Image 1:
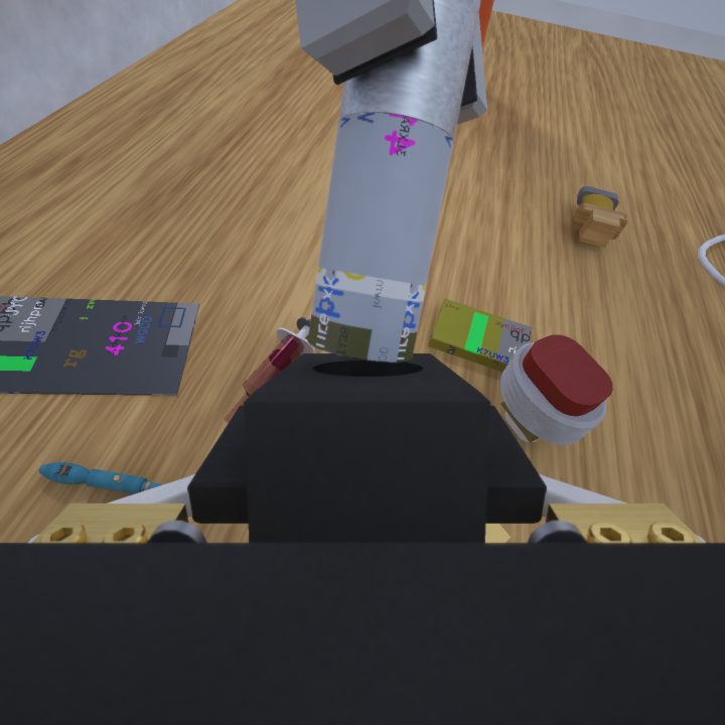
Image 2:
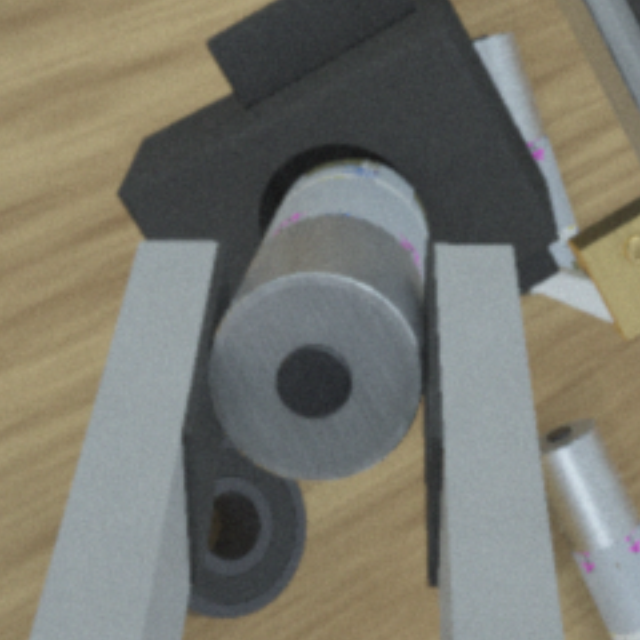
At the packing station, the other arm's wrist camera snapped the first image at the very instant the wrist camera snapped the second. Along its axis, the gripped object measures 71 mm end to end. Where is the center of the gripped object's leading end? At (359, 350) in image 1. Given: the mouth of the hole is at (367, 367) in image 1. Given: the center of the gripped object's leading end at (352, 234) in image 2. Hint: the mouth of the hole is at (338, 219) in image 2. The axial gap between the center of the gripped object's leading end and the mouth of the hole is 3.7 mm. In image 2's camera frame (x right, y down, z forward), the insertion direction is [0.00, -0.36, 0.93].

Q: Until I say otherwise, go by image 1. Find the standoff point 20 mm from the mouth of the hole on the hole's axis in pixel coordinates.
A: (367, 267)

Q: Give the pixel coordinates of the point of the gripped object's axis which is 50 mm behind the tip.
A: (405, 74)

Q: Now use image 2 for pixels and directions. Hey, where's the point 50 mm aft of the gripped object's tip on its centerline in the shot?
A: (328, 326)

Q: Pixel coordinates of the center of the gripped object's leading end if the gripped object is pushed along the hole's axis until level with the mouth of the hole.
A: (353, 224)

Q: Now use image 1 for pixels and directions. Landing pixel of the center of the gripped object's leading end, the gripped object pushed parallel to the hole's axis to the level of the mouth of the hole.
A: (359, 368)

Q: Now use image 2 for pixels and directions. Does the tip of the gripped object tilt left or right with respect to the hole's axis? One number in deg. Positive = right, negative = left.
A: 2

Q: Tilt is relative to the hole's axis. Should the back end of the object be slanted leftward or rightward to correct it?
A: It should be slanted rightward.

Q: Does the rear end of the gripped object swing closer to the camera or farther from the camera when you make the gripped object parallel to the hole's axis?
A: Farther

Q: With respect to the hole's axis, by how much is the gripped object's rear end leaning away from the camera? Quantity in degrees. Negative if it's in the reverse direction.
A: -10

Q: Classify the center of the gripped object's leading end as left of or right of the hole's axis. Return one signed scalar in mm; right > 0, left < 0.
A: 2.1

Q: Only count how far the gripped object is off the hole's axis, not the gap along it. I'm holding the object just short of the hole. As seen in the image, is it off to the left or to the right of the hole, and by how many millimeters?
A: To the right, 2.1 mm
